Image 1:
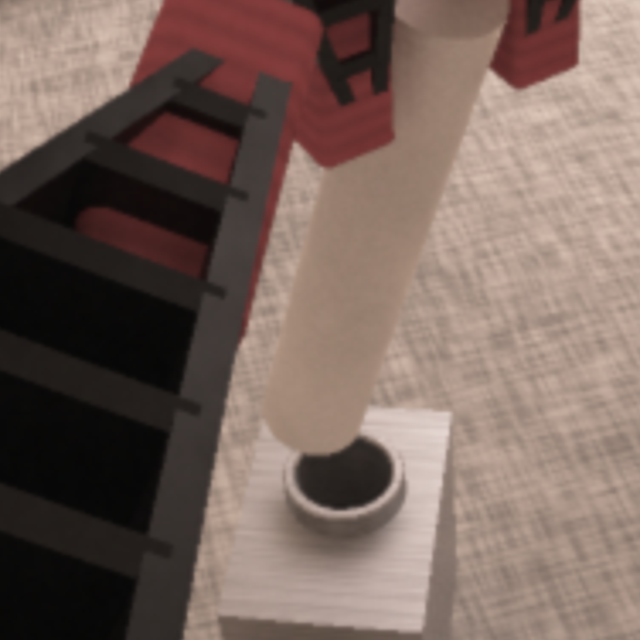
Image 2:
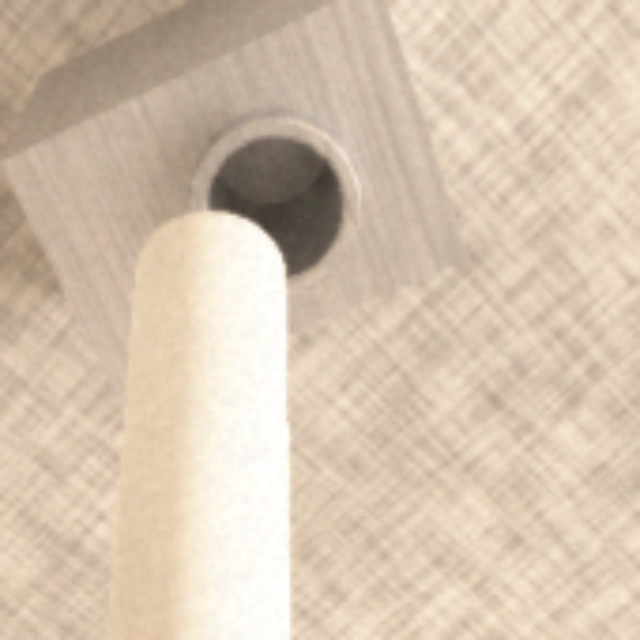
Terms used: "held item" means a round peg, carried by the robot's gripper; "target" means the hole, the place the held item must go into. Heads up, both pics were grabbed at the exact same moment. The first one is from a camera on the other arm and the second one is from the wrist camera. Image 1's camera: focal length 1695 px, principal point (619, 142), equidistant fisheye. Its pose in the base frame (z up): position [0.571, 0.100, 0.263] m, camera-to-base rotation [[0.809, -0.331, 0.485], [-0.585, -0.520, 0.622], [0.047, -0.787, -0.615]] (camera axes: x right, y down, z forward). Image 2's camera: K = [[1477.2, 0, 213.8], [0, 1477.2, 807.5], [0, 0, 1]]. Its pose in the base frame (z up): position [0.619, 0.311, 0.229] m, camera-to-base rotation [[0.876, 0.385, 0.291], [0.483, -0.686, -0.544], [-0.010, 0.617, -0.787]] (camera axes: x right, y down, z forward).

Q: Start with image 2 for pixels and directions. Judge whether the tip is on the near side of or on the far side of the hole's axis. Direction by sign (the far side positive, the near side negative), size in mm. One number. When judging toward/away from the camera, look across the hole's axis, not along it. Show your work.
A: Image 2: tip at (210, 278), hole at (274, 212)
Image 1: tip at (312, 411), hole at (343, 470)
Let g be the gap along the axis, d the offset away from image 2's camera, and s the offset to the right in image 2
s ≈ -7.3 mm
In image 2 it looks 5.9 mm out along the axis: 0.28 g + 0.96 d + 0.07 s = 5.9
In image 1 it looks 9.6 mm out along the axis: 0.66 g - 0.43 d + 0.62 s = 9.6
Solving: g = 21.6 mm, d = 0.4 mm
Answer: 0.4
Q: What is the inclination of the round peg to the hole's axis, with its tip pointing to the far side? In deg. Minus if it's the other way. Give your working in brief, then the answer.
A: If it were straight, the round peg would be seen about 18° from end-on
It's seen about 35° from end-on
Its back end leans 35 - 18 = 17° to the far side, so its tip points to the near side
Answer: -17
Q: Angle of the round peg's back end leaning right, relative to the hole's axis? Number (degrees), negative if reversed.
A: -1
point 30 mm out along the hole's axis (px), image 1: (330, 342)
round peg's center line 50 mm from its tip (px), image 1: (376, 204)
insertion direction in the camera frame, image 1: [-0.05, 0.79, 0.61]
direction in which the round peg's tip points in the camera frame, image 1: [-0.30, 0.66, 0.69]
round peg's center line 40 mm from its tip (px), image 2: (201, 551)
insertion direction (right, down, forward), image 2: [0.01, -0.62, 0.79]
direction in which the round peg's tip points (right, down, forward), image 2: [0.02, -0.82, 0.57]
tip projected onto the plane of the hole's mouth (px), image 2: (212, 216)
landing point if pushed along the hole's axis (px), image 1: (323, 501)
